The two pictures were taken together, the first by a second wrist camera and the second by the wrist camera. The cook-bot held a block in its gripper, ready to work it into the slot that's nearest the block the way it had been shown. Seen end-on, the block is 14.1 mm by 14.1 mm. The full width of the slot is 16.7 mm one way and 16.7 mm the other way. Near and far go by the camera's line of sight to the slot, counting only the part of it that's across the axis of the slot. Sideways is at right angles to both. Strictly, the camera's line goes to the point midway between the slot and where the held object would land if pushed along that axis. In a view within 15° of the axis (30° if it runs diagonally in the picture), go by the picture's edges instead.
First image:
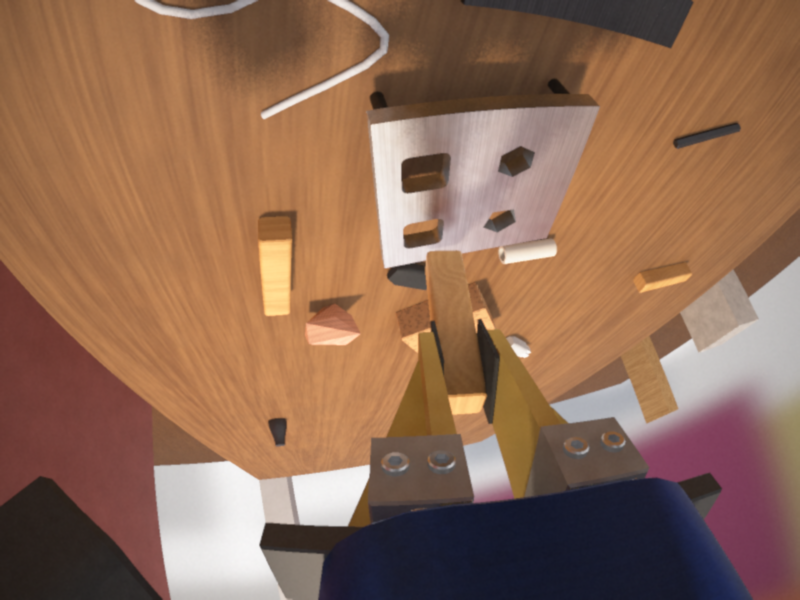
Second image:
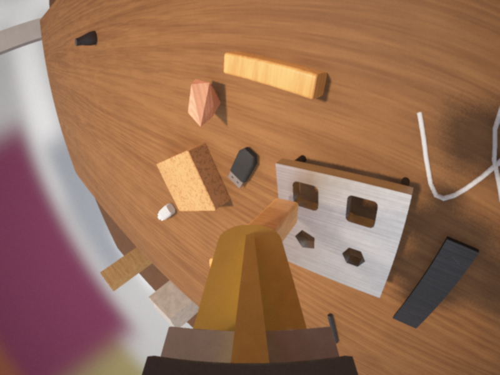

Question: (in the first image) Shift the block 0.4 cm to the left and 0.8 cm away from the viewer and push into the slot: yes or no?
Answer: No. That move goes the wrong way. Tilt the block's rear end 7 degrees to the right and 13 degrees away from the viewer, pivoting on its leading end. Shift the block 0.4 cm to the left and 0.8 cm toward the viewer. Then guide it straight in.
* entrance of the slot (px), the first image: (423, 234)
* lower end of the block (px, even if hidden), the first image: (443, 262)
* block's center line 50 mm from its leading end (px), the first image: (457, 370)
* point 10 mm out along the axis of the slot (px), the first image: (429, 254)
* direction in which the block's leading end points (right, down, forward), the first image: [-0.03, -0.77, 0.64]
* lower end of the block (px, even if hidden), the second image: (286, 210)
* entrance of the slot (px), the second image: (305, 196)
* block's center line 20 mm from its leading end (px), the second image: (271, 227)
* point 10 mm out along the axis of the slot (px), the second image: (296, 205)
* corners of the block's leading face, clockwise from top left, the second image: (276, 198), (297, 202), (296, 223), (275, 218)
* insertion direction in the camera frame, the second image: [0.63, -0.45, 0.63]
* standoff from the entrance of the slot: 1.1 cm
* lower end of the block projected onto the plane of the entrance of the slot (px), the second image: (295, 201)
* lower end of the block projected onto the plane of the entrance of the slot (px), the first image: (436, 241)
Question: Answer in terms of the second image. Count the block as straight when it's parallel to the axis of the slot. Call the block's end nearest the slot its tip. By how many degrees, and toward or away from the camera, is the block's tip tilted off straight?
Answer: 15 degrees, away from the camera.
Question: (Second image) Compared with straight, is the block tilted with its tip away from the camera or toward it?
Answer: It's tilted with its tip away from the camera.
